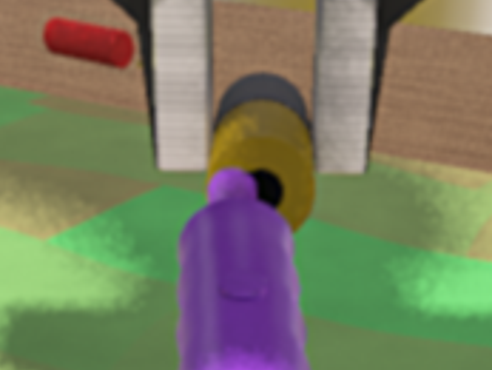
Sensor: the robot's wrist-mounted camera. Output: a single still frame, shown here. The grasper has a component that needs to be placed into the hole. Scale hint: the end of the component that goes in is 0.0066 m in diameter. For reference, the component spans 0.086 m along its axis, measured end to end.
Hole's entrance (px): [260, 191]
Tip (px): [232, 189]
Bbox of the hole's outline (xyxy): [237, 168, 284, 214]
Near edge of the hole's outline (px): [262, 168]
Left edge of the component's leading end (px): [208, 188]
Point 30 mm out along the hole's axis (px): [259, 276]
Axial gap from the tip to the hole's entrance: 0.7 mm
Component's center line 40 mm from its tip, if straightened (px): [222, 309]
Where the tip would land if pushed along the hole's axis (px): [232, 187]

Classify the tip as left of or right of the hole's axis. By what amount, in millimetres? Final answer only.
Left, 4.2 mm

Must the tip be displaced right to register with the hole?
Yes

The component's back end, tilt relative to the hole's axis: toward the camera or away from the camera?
Away

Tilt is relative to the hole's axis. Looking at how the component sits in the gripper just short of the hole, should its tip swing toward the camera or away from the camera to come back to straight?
Its tip should swing 8° away from the camera.

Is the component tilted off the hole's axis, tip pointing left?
Yes

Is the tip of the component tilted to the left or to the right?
The tip is tilted to the left.
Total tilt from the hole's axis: 9 degrees
